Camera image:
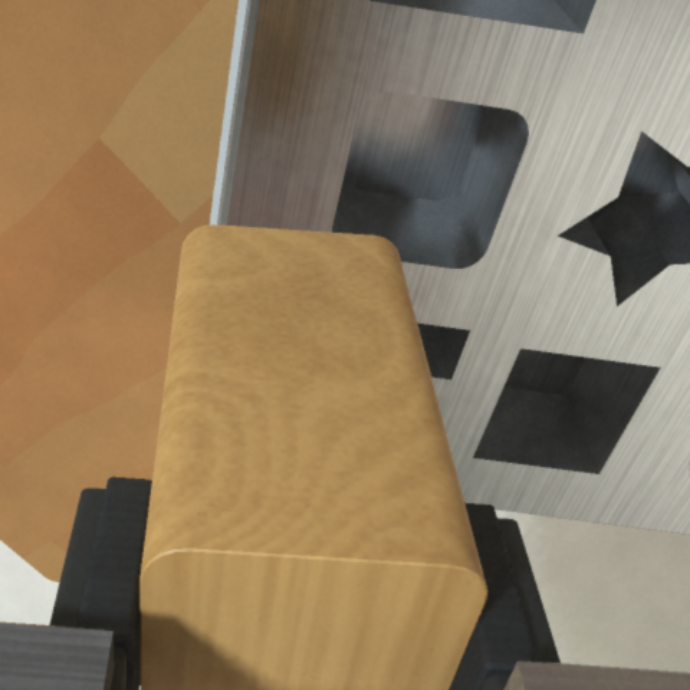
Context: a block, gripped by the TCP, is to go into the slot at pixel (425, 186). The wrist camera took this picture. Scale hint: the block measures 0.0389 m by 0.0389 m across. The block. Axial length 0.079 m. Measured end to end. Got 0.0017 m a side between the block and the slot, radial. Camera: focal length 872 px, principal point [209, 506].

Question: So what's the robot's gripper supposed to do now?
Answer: Turn the block 4° clockwise, as seen from its tail end. Shift the block 35.0 mm right and 15.1 mm away from the camera. Then guide it straight in.

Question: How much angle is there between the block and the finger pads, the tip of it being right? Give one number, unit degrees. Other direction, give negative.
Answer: -1

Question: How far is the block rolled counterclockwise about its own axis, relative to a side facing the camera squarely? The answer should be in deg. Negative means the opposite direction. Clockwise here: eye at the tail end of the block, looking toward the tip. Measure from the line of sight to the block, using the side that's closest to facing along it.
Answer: -9
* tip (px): [281, 326]
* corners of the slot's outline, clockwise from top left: [364, 87], [538, 113], [479, 272], [326, 251]
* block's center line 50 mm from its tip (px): [290, 507]
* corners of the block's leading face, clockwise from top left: [182, 221], [405, 236], [366, 415], [175, 403]
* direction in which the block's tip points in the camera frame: [0.03, -0.68, 0.73]
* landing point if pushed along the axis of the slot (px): [279, 162]
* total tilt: 1°
